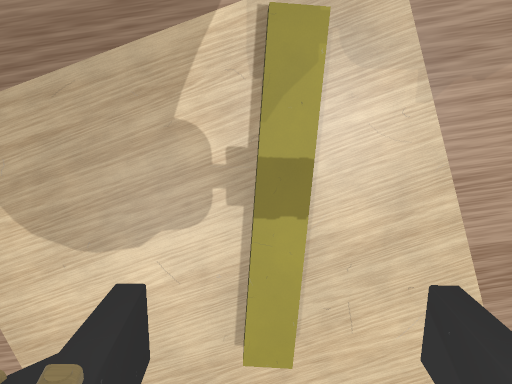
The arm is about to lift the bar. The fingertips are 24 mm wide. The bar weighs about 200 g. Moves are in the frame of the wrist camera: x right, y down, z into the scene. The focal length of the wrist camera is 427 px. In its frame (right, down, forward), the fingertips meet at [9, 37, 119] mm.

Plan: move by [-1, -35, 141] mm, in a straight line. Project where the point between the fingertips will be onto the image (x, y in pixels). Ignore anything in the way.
[268, 194]

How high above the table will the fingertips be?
29 mm

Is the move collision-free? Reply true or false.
true
